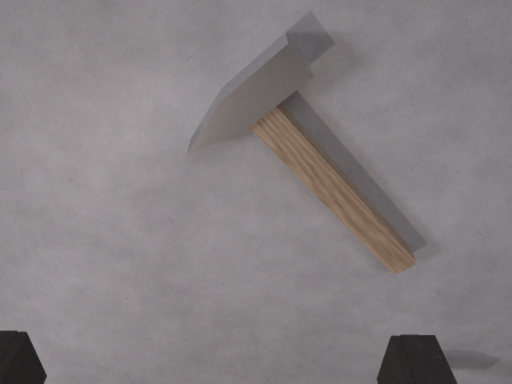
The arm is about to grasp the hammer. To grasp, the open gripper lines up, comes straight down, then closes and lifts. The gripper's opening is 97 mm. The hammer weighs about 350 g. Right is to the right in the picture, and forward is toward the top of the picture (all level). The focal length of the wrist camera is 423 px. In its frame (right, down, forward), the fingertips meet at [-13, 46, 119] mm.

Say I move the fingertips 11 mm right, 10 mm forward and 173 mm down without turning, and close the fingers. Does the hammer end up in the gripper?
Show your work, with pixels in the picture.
Open fingertips: [172, 89] and [332, 92]
Their height above the table: 11 mm
Way in: clear.
The fingers overlap it by 12 mm from their tips.
Width at the pads: 49 mm
Once gripped, the pads press on it about 30° from head-on.
Weight: about 350 g
Center of mass: [263, 106], 10 mm horizontally from the middle of where it's gripped
The pads can hold that.
Answer: Yes

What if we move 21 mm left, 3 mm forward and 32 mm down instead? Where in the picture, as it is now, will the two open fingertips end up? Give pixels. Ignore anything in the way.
[14, 264] and [300, 268]

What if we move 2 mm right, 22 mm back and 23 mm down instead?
[89, 333] and [361, 336]

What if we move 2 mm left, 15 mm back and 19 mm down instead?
[68, 330] and [355, 333]

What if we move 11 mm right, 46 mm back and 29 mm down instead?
[131, 359] and [373, 361]

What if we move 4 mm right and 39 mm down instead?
[94, 257] and [366, 260]
